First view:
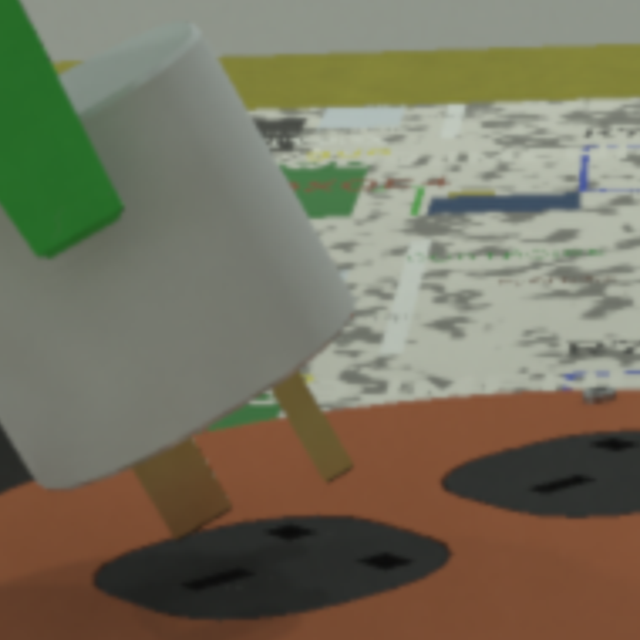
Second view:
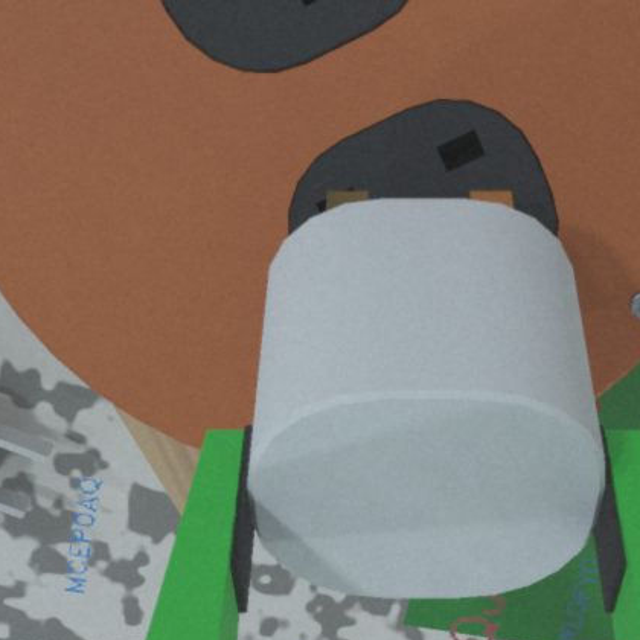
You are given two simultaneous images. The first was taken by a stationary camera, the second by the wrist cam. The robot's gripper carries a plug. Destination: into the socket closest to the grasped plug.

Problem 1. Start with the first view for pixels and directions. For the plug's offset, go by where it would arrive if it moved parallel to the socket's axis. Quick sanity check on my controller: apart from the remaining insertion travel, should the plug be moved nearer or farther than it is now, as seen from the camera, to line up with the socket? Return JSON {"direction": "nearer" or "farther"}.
{"direction": "nearer"}

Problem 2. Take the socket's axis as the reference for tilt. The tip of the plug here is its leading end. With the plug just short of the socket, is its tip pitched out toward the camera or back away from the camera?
Back away from the camera

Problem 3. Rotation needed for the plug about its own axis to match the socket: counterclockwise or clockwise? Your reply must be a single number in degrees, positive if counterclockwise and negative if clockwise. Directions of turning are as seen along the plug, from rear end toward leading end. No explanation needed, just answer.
24.8

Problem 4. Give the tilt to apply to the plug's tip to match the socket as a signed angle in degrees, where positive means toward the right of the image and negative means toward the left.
-23.2°

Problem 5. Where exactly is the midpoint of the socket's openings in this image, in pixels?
(271, 564)

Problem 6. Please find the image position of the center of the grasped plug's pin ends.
(258, 491)

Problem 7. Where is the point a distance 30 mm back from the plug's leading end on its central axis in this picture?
(133, 281)

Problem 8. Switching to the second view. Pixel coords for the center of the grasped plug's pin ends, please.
(417, 248)

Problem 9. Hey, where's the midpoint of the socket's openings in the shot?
(423, 230)

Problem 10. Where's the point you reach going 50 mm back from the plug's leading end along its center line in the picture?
(424, 489)

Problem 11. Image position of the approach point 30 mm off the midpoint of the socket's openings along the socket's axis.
(431, 285)

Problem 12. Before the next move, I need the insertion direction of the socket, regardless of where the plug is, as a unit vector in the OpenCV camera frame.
[-0.01, -0.43, 0.90]

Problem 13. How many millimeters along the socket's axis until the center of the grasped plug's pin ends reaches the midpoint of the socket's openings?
9.0 mm

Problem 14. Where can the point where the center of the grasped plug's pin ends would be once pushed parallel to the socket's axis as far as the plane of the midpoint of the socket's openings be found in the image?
(415, 233)

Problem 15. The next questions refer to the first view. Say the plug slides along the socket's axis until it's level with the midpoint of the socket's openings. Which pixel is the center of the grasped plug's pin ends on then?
(266, 562)
